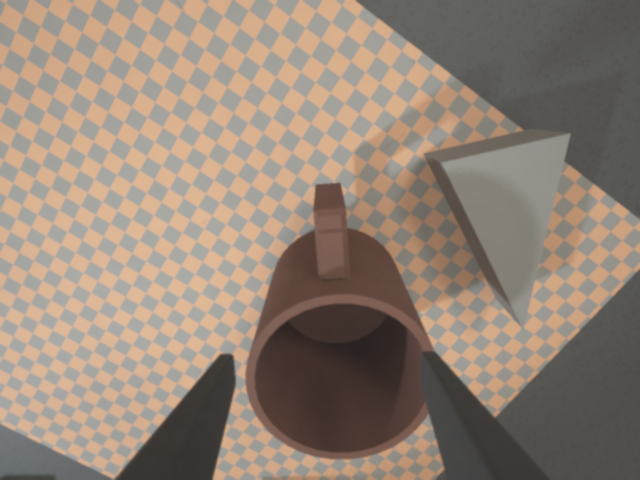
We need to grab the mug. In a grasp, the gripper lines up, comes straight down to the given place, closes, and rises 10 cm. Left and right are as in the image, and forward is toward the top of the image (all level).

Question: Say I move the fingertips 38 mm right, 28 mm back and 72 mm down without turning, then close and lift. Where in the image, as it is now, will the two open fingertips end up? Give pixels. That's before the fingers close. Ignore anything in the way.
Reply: (350, 330) and (464, 328)

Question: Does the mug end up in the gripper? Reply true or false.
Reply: true

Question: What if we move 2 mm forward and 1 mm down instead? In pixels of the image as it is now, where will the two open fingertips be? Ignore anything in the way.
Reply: (235, 359) and (420, 356)

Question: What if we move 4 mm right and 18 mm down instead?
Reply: (258, 335) and (421, 333)
